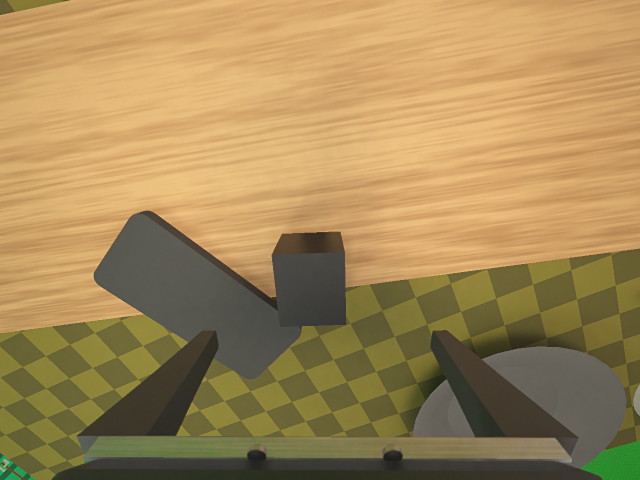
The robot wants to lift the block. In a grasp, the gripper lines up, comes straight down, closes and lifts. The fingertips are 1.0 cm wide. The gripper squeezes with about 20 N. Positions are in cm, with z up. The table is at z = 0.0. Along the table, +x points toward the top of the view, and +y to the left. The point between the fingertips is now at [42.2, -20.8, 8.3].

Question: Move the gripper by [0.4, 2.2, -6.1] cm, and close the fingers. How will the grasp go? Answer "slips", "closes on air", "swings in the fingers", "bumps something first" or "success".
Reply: success

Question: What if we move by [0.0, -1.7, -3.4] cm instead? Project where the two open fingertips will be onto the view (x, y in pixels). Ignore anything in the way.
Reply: [268, 298] and [437, 298]

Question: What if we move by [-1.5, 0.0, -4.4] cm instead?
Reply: [246, 310] and [400, 310]
